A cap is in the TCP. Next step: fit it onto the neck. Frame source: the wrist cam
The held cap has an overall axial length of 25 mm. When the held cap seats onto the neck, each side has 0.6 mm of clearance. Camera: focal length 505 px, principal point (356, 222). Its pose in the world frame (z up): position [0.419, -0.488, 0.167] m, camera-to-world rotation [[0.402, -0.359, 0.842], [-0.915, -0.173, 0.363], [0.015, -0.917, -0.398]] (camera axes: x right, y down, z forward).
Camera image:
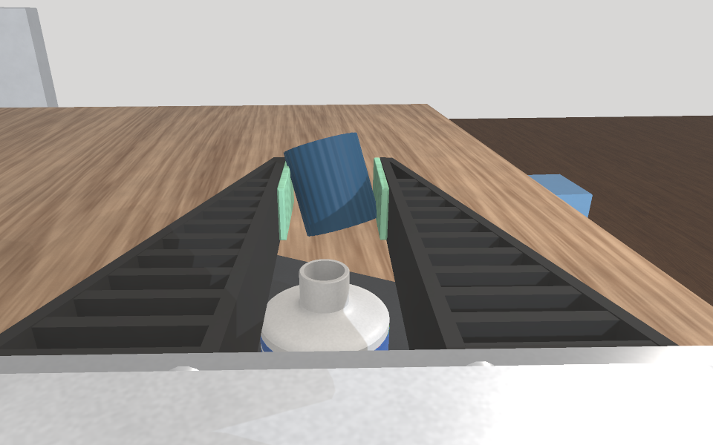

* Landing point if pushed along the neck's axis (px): (343, 273)
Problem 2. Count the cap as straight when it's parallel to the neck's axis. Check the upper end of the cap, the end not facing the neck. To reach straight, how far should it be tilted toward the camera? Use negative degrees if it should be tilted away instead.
19.3°
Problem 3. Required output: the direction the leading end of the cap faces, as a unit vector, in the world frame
[-0.17, -0.38, -0.91]
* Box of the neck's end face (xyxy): [299, 258, 349, 283]
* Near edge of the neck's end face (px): (323, 283)
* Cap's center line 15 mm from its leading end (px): (329, 177)
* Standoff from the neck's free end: 1.64 cm
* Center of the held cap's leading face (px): (343, 225)
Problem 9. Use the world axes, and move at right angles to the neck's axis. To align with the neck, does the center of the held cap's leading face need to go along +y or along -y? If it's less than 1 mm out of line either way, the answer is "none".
+y
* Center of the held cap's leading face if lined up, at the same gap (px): (323, 222)
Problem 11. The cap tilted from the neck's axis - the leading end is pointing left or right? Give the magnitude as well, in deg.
15.5° right
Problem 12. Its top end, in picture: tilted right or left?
left
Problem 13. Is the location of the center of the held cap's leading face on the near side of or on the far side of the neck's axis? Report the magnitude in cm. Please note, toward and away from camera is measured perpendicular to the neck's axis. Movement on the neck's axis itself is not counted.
0.22 cm to the near side
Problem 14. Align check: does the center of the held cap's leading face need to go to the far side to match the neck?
Yes
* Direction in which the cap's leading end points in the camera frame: [0.27, 0.96, 0.08]
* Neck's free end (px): (324, 270)
